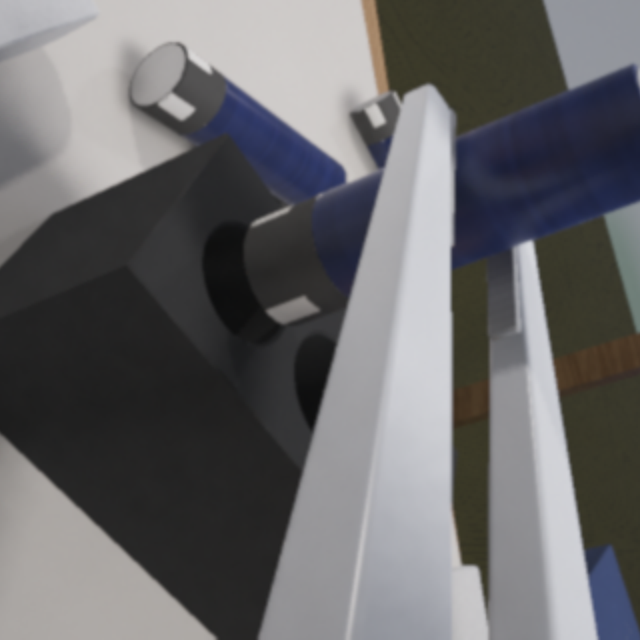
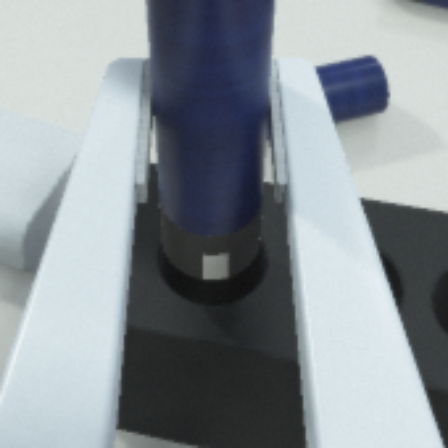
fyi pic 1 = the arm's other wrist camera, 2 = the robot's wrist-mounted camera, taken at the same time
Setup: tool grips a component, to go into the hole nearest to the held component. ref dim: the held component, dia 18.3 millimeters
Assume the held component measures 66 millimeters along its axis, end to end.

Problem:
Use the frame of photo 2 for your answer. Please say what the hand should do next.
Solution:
It's lined up and straight, so slide it straight in.
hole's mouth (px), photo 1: (248, 282)
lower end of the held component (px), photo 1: (279, 272)
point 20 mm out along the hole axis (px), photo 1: (349, 243)
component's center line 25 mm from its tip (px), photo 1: (411, 220)
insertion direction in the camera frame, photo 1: [-0.88, 0.35, 0.31]
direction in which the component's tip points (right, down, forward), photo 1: [-0.88, 0.35, 0.31]
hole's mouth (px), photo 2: (212, 257)
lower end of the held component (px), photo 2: (211, 239)
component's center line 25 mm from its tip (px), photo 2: (211, 147)
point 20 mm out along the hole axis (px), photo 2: (213, 189)
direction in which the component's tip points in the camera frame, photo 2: [0.00, 0.75, 0.67]
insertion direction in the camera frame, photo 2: [0.00, 0.75, 0.67]
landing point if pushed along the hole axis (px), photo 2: (211, 260)
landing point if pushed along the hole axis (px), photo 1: (246, 285)
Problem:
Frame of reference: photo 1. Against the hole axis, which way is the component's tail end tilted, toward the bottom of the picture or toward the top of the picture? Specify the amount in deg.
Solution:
0°
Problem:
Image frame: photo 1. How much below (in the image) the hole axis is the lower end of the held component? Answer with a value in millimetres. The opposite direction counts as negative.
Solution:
0.3
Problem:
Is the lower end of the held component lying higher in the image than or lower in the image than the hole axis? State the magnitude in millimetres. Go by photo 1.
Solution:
0.3 mm lower
